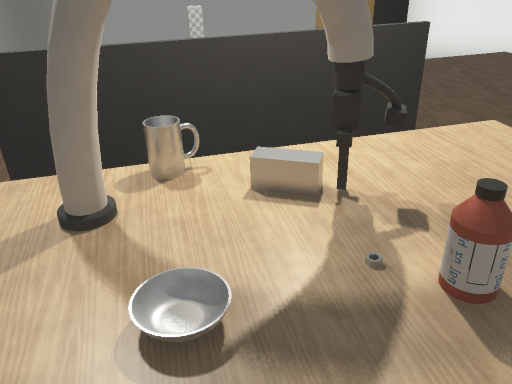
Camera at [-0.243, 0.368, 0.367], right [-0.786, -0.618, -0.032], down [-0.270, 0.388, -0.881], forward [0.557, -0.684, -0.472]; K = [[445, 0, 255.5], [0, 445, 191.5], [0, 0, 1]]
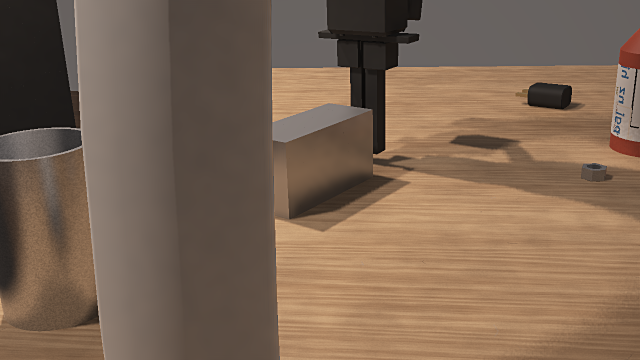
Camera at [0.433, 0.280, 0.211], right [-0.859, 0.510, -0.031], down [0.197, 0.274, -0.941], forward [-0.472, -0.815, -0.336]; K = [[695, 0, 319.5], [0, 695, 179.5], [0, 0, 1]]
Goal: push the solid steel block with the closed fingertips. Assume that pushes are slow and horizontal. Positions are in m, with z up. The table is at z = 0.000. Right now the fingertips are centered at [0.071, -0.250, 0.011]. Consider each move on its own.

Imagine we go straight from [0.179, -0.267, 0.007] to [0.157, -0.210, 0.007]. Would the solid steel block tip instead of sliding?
No

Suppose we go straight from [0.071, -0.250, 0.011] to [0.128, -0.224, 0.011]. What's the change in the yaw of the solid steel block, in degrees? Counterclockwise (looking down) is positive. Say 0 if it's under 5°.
0

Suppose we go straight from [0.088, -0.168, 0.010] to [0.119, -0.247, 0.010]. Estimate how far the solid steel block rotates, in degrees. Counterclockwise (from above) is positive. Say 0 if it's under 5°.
40

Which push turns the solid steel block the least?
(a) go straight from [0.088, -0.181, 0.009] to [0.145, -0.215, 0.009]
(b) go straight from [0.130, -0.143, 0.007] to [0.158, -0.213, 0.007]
(b)

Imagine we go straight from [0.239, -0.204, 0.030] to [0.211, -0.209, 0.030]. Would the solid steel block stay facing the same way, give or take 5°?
Yes.

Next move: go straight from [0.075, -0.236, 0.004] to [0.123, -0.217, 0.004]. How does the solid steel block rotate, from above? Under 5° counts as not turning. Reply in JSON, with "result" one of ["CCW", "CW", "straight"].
{"result": "straight"}

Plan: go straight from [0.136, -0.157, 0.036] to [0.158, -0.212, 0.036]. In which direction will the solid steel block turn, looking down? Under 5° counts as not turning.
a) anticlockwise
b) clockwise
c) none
c

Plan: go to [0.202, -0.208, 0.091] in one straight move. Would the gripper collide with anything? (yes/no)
yes

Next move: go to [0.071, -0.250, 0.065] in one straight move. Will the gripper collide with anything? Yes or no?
No

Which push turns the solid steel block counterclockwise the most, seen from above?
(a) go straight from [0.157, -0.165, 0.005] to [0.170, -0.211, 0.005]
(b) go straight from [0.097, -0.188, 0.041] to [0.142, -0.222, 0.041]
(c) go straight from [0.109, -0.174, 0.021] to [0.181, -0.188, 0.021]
(b)

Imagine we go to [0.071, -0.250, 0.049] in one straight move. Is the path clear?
Yes.

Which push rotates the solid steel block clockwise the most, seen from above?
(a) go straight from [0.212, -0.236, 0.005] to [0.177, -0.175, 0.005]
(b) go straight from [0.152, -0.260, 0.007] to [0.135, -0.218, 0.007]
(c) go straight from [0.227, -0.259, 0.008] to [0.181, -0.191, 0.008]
(b)
